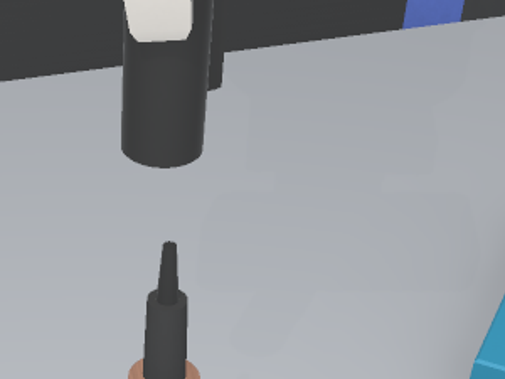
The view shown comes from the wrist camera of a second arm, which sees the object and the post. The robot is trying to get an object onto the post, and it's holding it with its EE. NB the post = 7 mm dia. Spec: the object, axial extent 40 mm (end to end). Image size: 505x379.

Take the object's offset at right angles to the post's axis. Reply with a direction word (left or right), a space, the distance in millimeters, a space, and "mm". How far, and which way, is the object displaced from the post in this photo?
left 1.7 mm
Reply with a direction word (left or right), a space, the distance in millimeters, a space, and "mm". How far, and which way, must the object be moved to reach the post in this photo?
right 1.7 mm
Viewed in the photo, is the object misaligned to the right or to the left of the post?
Left
